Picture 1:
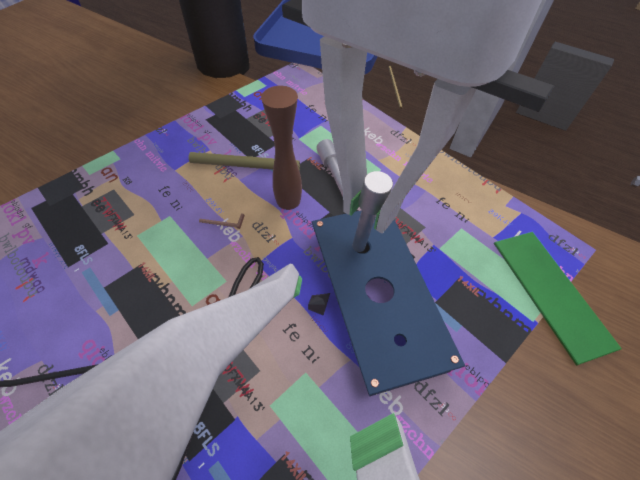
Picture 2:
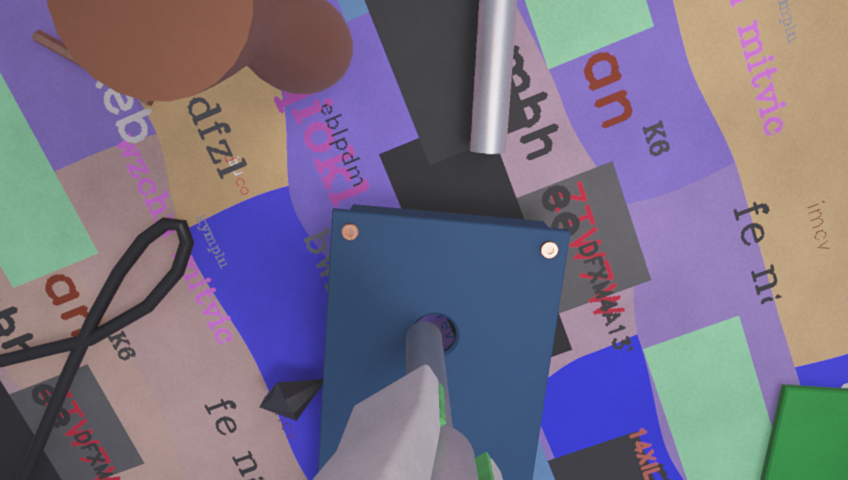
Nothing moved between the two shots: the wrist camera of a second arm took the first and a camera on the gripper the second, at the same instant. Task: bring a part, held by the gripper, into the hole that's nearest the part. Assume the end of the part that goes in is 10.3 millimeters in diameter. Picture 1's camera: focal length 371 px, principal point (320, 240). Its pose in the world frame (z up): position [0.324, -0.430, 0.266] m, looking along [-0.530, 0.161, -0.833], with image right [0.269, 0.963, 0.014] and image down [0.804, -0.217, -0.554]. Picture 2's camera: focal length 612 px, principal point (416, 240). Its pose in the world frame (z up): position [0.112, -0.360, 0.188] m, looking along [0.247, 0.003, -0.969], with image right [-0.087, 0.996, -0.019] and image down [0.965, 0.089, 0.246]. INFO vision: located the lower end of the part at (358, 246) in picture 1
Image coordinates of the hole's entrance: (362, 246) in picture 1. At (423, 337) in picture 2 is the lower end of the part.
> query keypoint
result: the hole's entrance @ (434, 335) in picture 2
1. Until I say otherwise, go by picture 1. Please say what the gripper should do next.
Swing the part's back end 3° to the left, pivoting on its tip. Move the part 2.8 mm to the right and 1.7 mm further from the camera. Then push it straight in.
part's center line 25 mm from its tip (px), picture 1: (364, 228)
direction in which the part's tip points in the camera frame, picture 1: [-0.07, 0.52, 0.85]
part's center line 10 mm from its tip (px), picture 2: (424, 354)
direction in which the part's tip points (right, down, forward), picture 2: [-0.02, -0.30, 0.95]
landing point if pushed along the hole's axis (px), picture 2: (423, 335)
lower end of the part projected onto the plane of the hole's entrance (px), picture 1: (358, 247)
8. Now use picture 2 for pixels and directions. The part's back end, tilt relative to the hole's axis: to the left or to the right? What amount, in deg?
2° right
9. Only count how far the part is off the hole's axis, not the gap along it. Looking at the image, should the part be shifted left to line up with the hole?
No
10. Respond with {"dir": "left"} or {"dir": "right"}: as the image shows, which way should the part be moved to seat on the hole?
{"dir": "right"}
